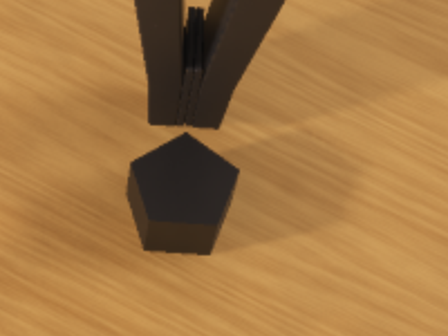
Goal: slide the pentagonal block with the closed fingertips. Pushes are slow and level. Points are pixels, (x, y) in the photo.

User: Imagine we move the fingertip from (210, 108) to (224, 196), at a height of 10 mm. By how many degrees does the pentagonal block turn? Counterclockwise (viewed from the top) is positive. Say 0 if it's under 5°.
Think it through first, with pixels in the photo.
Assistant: In the photo, it goes mostly down.
The center of mass is at (181, 197).
The push's line passes right of the center of mass.
Pushing down, right of the center of mass, turns it clockwise.
Answer: -25
